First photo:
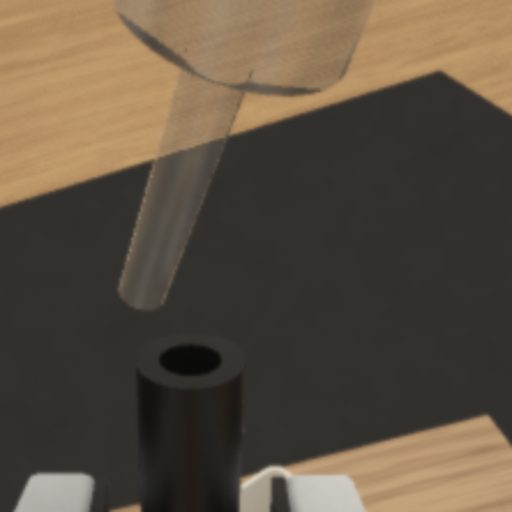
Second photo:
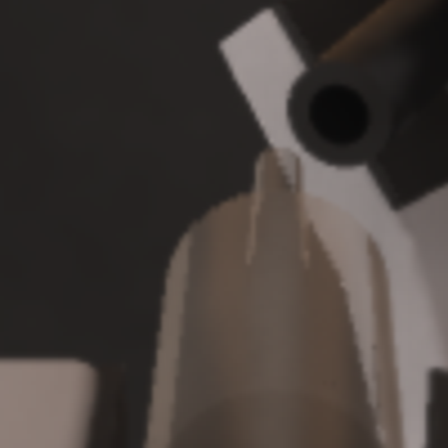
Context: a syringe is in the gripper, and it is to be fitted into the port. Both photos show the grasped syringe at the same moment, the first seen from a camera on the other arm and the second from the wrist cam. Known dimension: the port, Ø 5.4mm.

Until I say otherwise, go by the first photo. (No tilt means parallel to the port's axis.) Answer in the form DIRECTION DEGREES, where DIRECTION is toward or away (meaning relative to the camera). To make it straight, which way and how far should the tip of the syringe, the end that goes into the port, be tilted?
toward 14.7
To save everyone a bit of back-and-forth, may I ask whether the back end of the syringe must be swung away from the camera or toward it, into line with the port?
Away
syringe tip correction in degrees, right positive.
15.7
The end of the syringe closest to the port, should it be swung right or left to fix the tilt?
It should be swung right.
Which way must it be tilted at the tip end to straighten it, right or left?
right
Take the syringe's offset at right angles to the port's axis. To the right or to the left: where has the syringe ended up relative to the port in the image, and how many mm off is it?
To the left, 4 mm
